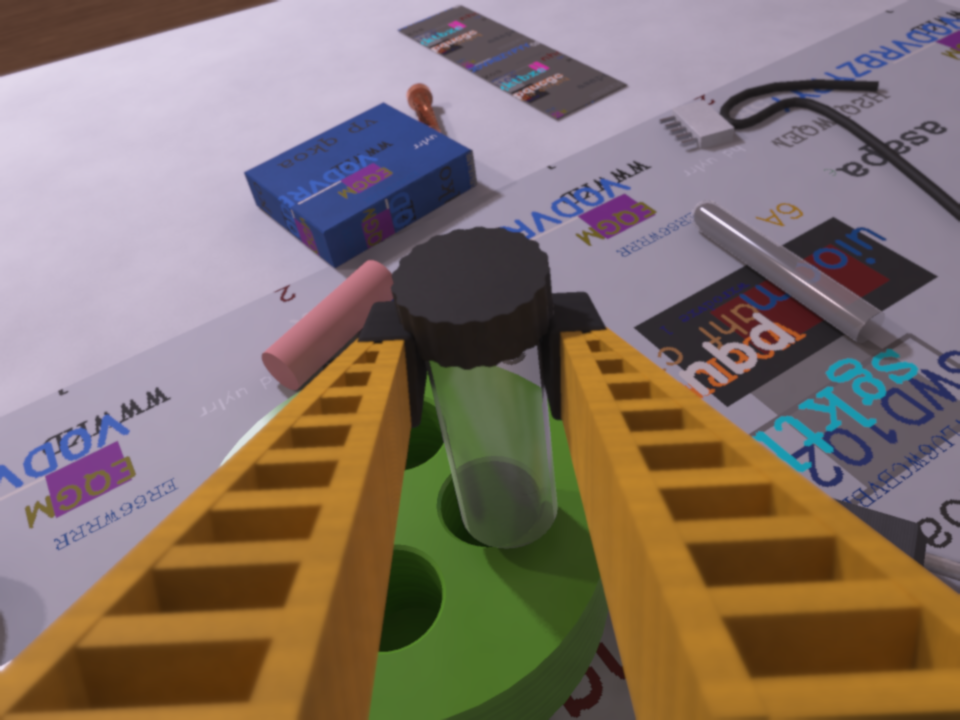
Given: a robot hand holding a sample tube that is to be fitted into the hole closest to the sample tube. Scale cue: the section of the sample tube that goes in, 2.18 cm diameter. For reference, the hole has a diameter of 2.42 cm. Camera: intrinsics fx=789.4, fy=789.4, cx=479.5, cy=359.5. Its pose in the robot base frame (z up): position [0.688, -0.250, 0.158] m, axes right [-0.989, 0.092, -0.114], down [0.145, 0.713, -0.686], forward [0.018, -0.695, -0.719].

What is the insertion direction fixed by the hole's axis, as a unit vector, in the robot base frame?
[0.00, 0.00, -1.00]
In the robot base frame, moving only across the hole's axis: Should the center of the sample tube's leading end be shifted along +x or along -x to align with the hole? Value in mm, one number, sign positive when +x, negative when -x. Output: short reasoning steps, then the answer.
Move right ≈ -4.0 mm, along [-1.00, -0.04, 0.00]
Move to the far side ≈ 6.9 mm, along [0.04, -1.00, 0.00]
x: -4.0 × -1.0 + 6.9 × 0.04 = 4.3 mm
So: 4.3
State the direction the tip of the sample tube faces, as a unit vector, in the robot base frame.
[-0.01, 0.06, -1.00]
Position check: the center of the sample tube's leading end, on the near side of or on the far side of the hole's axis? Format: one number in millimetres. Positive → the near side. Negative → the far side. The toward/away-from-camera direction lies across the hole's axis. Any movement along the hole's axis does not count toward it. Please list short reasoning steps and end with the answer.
Tip at (509, 509), hole at (490, 500)
Gap along the axis ≈ 5.2 mm
Pushed straight in, it lands at (511, 522)
Its miss has a component of 25.1 px to the near side
Scale that way ≈ 3.63 px/mm
Offset = 25.1 / 3.63 = 6.9 mm
So: 6.9
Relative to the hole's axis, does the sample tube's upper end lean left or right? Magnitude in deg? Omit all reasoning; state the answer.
0°
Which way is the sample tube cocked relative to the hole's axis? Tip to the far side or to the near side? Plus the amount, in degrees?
Near side, 4°
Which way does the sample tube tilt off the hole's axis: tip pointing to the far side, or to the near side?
Near side
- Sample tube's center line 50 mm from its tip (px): (482, 347)
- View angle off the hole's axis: 34°
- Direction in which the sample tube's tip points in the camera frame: [0.13, 0.73, 0.67]
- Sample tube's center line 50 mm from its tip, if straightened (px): (485, 358)
